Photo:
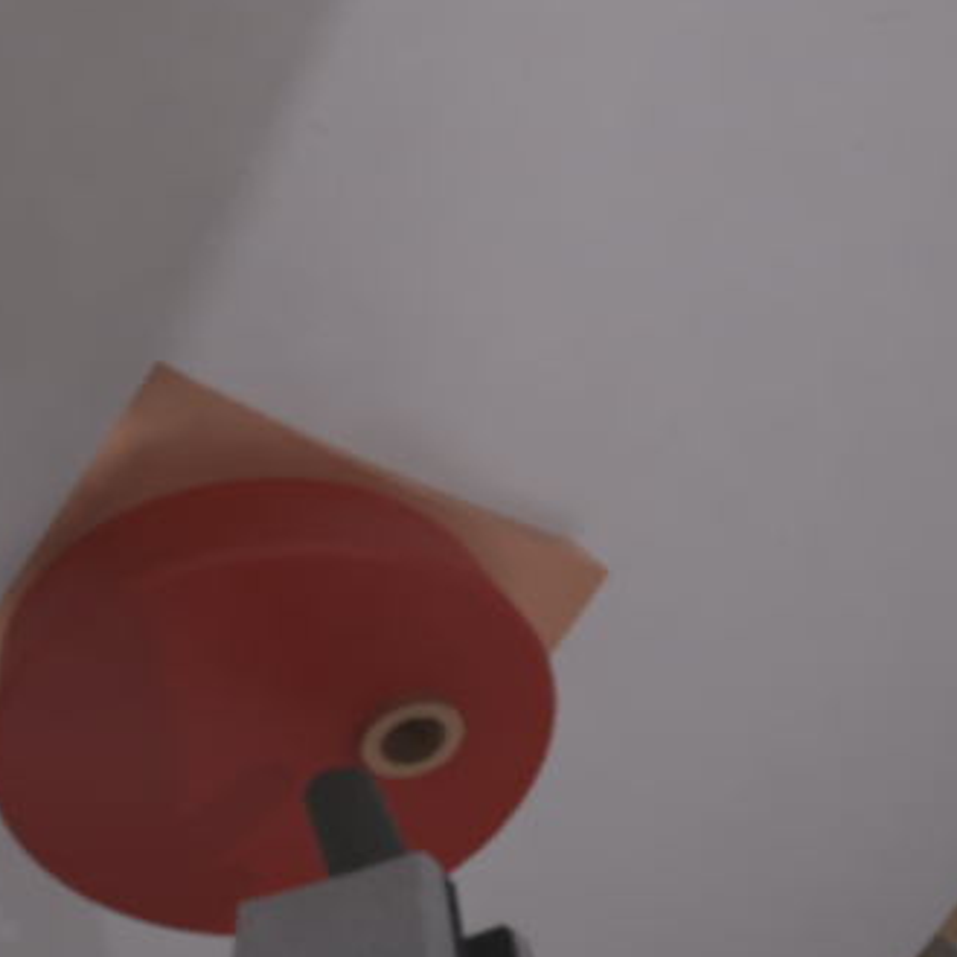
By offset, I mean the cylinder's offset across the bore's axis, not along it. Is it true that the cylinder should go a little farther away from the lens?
Yes
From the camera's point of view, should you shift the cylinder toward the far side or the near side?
The far side
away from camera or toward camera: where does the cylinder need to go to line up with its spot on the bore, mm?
away from camera, 6.5 mm
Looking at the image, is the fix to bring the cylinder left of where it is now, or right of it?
The fix is to bring it right.
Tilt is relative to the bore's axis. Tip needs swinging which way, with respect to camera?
Toward the camera.
